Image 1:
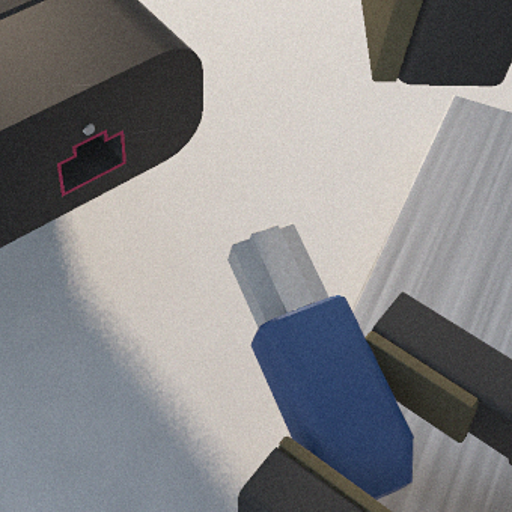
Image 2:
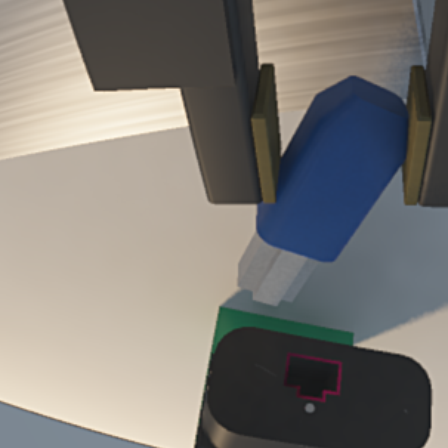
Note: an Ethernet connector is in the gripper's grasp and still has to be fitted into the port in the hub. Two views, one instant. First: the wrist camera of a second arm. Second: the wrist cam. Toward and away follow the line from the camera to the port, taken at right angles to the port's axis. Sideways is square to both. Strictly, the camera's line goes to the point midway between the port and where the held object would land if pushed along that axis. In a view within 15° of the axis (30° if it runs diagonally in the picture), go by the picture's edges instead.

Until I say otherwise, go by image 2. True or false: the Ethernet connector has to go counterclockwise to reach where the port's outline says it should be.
False.

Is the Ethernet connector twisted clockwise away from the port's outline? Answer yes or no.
No

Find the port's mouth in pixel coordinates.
(313, 373)

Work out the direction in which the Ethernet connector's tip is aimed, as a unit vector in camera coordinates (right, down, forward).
[-0.47, 0.68, 0.56]

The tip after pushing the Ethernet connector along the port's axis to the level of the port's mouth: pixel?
(247, 332)

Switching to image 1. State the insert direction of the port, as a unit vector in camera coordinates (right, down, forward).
[-0.56, -0.59, 0.58]

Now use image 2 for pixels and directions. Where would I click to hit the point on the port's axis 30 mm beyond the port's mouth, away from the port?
(348, 325)

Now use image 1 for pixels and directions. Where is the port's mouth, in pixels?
(92, 163)

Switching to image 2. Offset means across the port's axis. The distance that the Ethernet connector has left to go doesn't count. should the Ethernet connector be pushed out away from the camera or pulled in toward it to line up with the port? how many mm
pulled in toward the camera, 2 mm

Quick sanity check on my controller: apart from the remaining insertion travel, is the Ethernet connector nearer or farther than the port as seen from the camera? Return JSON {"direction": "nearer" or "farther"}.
{"direction": "farther"}

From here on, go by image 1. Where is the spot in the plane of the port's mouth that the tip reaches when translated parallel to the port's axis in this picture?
(172, 150)

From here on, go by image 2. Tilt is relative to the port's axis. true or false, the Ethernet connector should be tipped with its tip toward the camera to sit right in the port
false

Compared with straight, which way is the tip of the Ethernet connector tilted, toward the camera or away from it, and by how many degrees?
Toward the camera, 20°

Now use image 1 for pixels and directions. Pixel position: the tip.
(259, 240)

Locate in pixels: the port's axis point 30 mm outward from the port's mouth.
(191, 275)

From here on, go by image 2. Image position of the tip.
(264, 283)

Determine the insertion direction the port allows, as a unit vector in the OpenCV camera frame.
[-0.28, 0.51, 0.81]

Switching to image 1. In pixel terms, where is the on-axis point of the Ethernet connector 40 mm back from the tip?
(362, 461)

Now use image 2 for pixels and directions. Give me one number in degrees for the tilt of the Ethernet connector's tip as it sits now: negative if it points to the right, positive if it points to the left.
+6°
